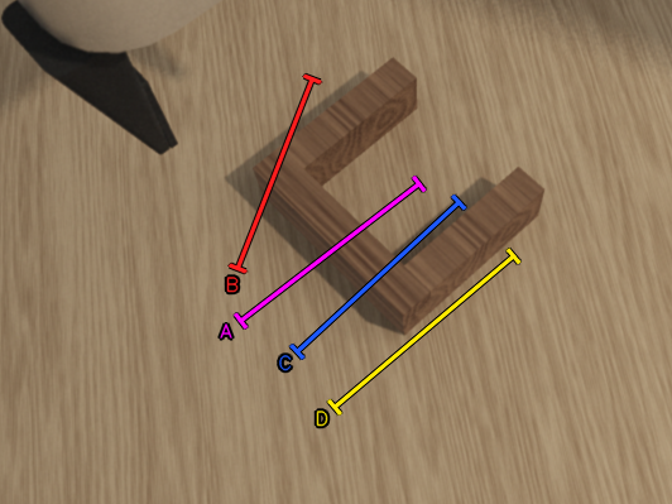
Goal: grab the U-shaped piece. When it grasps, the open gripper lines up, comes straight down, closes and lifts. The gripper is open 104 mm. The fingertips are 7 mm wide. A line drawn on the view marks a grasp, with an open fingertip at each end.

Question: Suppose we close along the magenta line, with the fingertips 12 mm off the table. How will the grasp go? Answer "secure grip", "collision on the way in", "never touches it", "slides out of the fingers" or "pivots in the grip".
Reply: secure grip
